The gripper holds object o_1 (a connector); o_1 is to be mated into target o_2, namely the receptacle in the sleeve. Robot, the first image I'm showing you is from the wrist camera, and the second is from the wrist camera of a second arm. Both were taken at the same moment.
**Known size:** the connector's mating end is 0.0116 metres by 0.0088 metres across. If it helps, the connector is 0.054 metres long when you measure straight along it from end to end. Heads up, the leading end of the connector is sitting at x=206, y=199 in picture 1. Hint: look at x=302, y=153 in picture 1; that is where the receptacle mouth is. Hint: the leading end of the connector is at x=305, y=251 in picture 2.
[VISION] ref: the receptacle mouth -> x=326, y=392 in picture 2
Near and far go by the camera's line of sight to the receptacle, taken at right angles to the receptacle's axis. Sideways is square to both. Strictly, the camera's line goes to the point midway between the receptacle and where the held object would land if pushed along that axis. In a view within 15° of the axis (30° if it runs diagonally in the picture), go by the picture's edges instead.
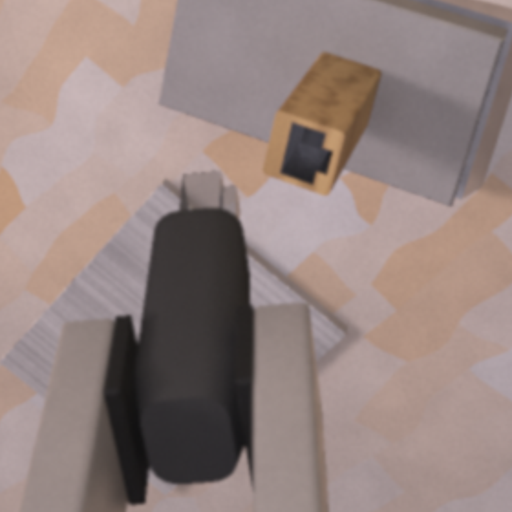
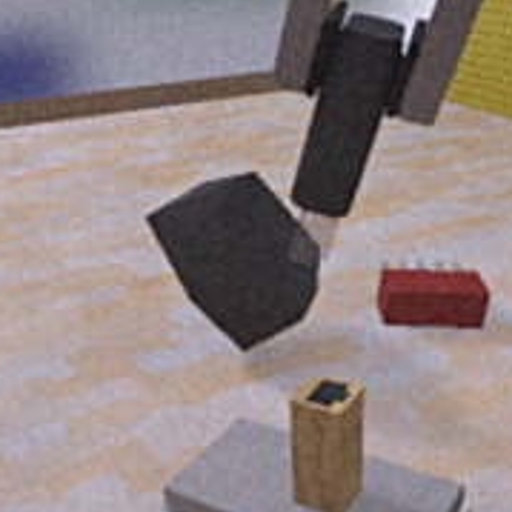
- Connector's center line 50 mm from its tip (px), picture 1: x=190, y=421
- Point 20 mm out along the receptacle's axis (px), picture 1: x=272, y=200
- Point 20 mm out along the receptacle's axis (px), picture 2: x=326, y=323
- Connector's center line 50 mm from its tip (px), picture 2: x=370, y=44
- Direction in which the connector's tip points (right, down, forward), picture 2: [-0.13, 0.74, 0.66]
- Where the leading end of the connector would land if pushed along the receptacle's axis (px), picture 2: x=308, y=375
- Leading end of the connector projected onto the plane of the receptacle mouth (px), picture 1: x=270, y=116

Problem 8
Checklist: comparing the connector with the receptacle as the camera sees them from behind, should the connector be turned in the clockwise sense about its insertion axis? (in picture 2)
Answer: Yes

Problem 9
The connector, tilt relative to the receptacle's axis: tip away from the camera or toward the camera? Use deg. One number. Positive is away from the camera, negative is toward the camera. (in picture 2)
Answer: 10.9

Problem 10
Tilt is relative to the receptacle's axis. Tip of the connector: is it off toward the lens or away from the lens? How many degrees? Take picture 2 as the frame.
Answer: Away from the lens, 10.9°

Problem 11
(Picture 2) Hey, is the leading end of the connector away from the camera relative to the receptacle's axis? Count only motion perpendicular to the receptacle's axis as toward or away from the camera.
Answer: Yes

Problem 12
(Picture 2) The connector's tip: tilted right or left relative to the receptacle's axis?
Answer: Left

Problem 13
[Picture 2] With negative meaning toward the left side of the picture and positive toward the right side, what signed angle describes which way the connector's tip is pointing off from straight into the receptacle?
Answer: -16.0°

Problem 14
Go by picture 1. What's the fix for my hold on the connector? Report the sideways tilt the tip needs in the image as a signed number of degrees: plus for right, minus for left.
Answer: 18.8°

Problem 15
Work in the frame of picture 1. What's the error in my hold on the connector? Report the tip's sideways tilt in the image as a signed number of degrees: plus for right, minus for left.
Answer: -18.8°
